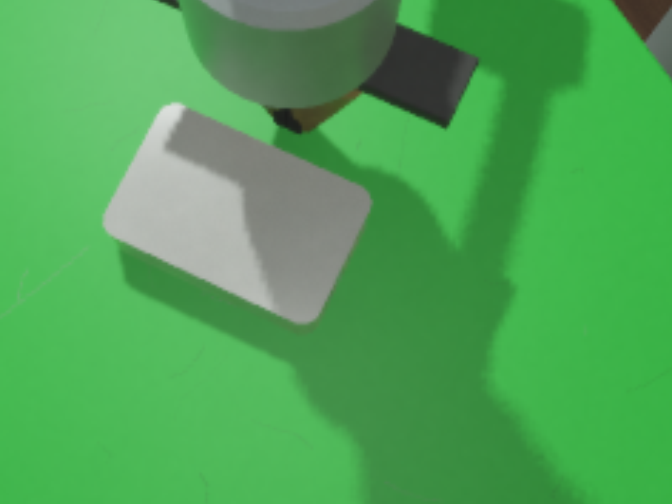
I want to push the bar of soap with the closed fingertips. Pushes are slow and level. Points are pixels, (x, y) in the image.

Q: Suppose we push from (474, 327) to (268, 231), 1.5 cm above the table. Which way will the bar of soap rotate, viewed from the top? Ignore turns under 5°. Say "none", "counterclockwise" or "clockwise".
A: none
